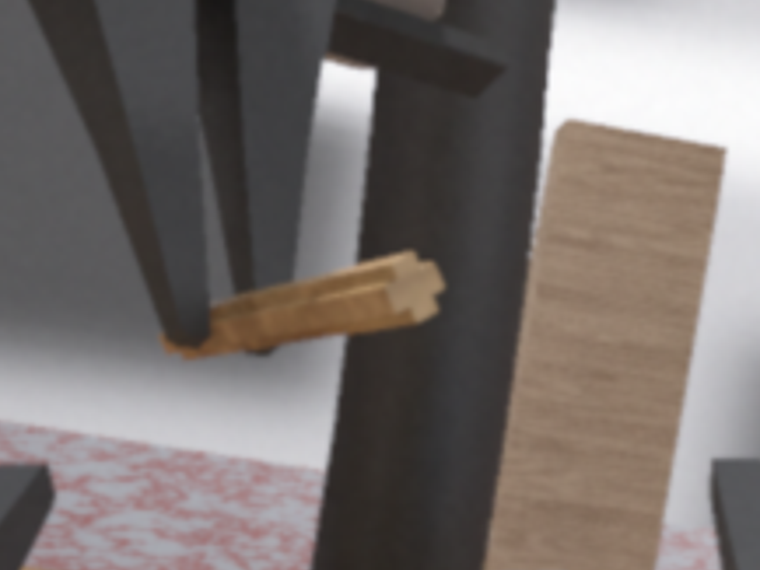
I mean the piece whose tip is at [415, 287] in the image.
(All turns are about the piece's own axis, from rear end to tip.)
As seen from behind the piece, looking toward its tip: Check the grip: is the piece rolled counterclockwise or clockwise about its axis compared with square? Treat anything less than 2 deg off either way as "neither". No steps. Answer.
Clockwise

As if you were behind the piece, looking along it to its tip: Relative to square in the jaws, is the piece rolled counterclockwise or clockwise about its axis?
Clockwise
